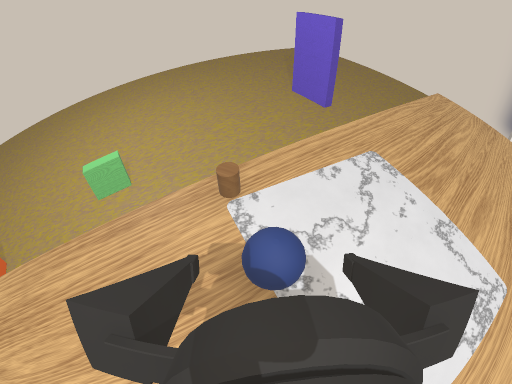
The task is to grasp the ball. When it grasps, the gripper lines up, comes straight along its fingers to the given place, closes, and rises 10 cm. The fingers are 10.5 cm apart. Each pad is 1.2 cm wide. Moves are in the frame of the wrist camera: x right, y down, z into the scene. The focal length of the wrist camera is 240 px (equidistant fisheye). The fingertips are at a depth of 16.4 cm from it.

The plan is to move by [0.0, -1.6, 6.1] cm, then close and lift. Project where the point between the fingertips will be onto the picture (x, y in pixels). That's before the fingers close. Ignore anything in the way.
[268, 230]

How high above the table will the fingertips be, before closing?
5.0 cm

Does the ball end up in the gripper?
No.

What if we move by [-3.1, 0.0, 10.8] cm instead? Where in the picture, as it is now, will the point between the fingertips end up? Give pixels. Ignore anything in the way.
[239, 237]

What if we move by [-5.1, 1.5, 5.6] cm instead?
[214, 262]
